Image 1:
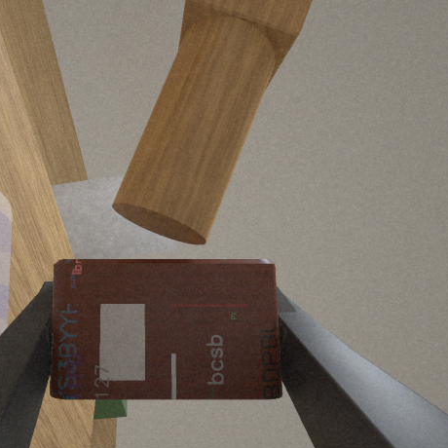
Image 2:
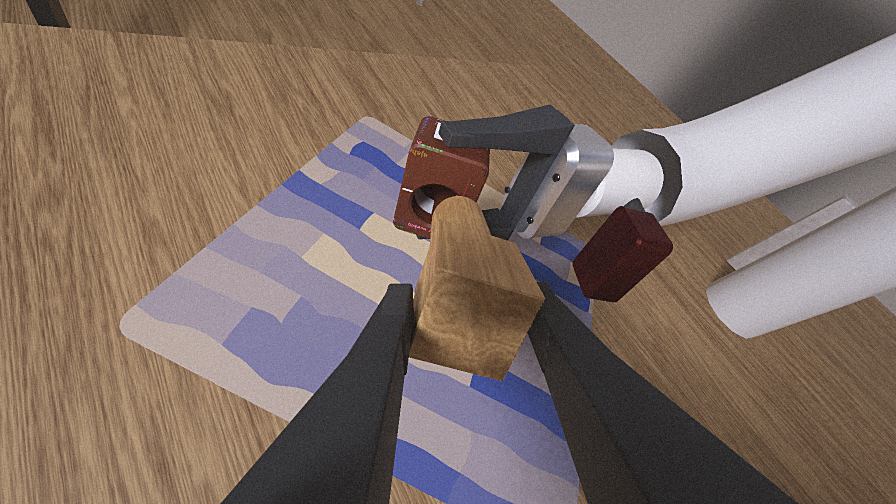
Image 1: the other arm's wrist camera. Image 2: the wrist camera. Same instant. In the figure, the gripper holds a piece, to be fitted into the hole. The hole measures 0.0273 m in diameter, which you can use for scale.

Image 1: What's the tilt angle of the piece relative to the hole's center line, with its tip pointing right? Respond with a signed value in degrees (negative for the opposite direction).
-22
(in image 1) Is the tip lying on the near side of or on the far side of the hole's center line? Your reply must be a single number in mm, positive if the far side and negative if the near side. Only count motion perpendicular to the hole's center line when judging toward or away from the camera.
-12.0
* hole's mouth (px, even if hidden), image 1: (145, 264)
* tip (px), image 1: (158, 225)
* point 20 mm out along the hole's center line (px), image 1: (145, 199)
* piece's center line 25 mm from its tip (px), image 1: (191, 142)
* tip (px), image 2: (457, 221)
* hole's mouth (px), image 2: (436, 207)
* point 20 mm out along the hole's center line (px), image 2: (430, 232)
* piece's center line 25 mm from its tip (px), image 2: (460, 239)
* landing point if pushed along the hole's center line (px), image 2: (459, 210)
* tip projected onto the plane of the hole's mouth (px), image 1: (158, 261)
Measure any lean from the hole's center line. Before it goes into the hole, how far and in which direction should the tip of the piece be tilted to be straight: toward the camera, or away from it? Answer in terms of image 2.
22° toward the camera
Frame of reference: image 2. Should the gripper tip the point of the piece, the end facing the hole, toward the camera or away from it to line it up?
Toward the camera
